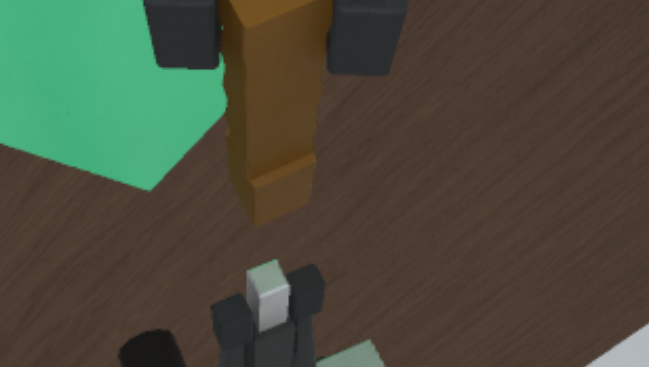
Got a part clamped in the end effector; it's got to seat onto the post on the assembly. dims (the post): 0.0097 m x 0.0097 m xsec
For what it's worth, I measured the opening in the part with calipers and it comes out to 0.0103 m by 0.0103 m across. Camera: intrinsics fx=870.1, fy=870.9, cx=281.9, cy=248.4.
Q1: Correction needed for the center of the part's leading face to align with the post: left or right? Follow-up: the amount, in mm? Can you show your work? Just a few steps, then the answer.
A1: Leading end at (269, 189), post at (268, 277)
Gap along the axis ≈ 54.1 mm
Pushed straight on, it lands at (265, 286)
Its miss has a component of 2.3 px left
Scale that way ≈ 3.41 px/mm
Offset = 2.3 / 3.41 = 0.7 mm
Answer: Right, 0.7 mm
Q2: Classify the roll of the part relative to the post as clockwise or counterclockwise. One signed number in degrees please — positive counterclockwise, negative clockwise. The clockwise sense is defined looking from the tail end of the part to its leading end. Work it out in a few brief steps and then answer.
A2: Across its leading end, its midline runs from (241, 202) to (296, 176)
Matched to the post, that would run from (240, 201) to (297, 177)
So it's rolled about 2° counterclockwise
Answer: 2
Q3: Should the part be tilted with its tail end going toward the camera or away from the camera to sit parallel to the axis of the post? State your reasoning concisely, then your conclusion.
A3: If it were straight, the part would be seen about 32° from end-on
It's seen about 22° from end-on
Its tail end leans 32 - 22 = 10° toward the camera, so its leading end points away from the camera
Answer: Away
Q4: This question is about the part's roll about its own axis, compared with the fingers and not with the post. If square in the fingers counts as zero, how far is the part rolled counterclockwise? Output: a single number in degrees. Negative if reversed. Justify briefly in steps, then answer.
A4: Across its leading end, its midline runs from (241, 202) to (296, 176)
Square in the fingers, that would run from (237, 188) to (300, 190)
So it's rolled about 28° counterclockwise
Answer: 28
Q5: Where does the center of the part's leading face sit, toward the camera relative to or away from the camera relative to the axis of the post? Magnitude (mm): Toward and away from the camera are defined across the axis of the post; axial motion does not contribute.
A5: Toward, 3.0 mm
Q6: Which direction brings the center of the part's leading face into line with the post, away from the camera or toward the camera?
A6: Away
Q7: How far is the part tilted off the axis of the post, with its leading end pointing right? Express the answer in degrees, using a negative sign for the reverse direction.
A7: 0
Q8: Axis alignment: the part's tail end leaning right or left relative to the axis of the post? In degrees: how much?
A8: 0°
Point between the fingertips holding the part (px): (273, 49)
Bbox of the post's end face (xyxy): [249, 260, 286, 294]
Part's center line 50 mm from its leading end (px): (272, 88)
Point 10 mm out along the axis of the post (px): (268, 262)
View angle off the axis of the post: 26°
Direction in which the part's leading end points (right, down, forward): [-0.03, 0.30, 0.95]
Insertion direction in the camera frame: [-0.03, 0.47, 0.88]
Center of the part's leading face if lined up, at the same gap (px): (272, 178)
